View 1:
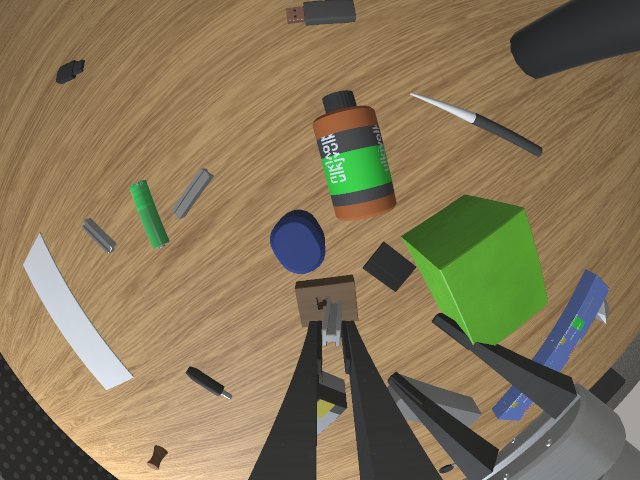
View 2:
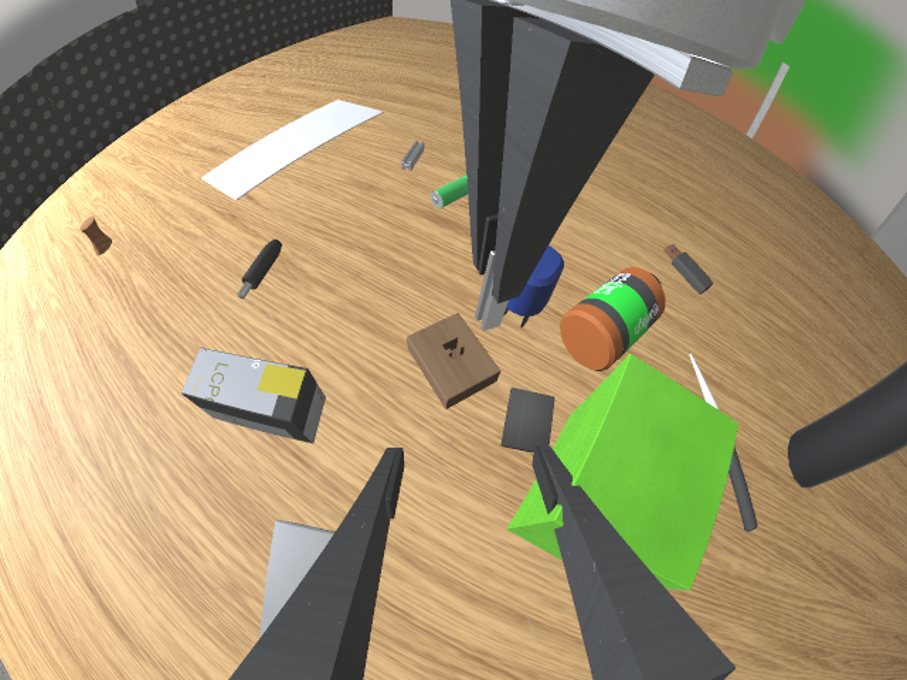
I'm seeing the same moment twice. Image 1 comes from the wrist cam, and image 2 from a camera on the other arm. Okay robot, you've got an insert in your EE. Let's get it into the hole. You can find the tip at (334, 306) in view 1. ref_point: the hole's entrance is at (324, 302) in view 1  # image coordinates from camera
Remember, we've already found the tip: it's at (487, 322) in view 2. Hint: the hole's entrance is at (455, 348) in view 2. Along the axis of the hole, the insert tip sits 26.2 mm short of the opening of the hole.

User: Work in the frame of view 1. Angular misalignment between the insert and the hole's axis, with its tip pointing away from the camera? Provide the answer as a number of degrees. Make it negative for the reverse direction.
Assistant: 5.6
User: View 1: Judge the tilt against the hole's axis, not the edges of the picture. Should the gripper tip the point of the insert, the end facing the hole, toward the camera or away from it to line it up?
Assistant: Toward the camera
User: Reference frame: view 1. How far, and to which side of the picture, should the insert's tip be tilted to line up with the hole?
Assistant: 4.8° to the left
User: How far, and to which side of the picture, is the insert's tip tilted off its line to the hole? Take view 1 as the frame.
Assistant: 4.8° to the right
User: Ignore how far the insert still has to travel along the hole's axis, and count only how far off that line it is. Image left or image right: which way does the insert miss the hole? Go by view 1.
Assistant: Image right
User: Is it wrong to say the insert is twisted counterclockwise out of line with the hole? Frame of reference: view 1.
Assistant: Yes
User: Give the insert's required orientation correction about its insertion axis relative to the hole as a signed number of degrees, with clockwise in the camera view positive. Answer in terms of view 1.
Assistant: -7.7°
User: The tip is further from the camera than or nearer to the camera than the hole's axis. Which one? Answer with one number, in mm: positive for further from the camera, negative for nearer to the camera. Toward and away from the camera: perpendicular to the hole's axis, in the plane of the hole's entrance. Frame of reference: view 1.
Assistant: -10.6
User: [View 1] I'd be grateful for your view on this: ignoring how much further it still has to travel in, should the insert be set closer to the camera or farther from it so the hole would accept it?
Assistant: farther
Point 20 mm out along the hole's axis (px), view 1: (324, 317)
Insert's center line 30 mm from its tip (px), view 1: (332, 330)
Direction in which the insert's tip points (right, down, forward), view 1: [0.09, -0.15, 0.98]
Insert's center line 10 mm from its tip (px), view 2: (491, 307)
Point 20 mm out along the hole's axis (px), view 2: (458, 326)
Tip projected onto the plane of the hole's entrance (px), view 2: (479, 350)
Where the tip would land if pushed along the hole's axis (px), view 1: (333, 288)
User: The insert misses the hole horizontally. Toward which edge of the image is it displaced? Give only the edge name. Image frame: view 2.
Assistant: right
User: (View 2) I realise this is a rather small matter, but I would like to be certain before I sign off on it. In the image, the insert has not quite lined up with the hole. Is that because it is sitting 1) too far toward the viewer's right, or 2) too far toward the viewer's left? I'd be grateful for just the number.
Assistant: 1
